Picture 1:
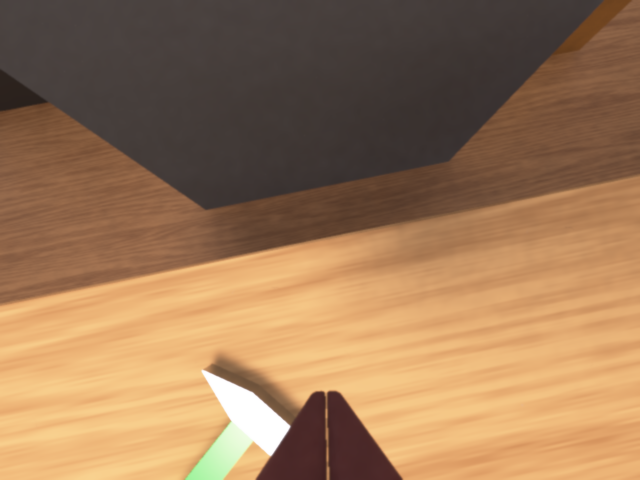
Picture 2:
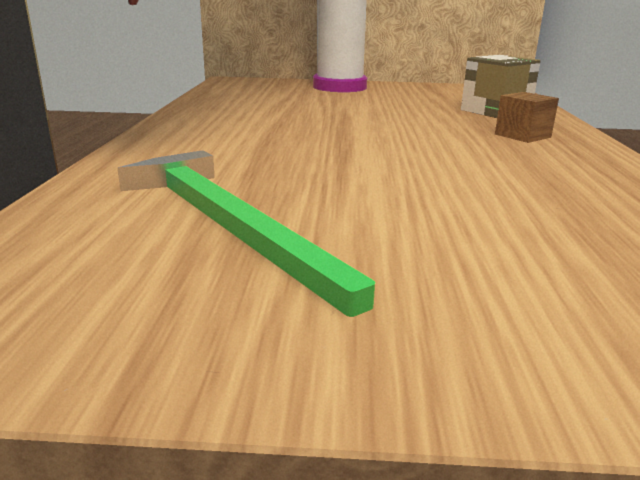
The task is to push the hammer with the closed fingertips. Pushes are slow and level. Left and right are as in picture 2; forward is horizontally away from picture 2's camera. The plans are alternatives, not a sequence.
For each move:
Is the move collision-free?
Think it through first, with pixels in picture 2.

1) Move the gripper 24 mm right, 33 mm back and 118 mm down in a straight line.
Path of the gripper's tip: [132, 4] to [165, 153]
Height above the table: 137 mm to 18 mm
Nothing is in the way.
Answer: Yes

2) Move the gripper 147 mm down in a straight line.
Path of the gripper's tip: [132, 4] to [151, 172]
Height above the table: 137 mm to -10 mm
After 138 mm, a finger hits the table at [150, 163].
Answer: No

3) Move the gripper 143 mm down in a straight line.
Path of the gripper's tip: [132, 4] to [150, 168]
Height above the table: 137 mm to -6 mm
After 138 mm, a finger hits the table at [150, 163].
Answer: No

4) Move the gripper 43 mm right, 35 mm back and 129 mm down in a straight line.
Path of the gripper's tip: [132, 4] to [187, 166]
Height above the table: 137 mm to 8 mm
After 130 mm, a finger hits the hammer at [183, 153].
Answer: No
